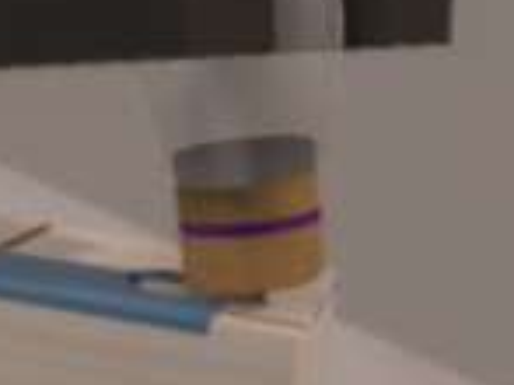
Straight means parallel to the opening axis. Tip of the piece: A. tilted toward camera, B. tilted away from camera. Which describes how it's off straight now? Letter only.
B
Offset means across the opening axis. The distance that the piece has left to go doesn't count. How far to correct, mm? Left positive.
3.9 mm
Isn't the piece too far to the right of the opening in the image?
Yes
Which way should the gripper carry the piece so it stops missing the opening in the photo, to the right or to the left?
It should carry it to the left.
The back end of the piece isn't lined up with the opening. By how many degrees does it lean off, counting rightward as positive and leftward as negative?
-13.4°
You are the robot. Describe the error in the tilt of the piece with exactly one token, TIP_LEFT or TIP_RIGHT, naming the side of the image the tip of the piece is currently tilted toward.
TIP_RIGHT
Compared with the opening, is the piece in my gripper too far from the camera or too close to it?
It's too close to the camera.
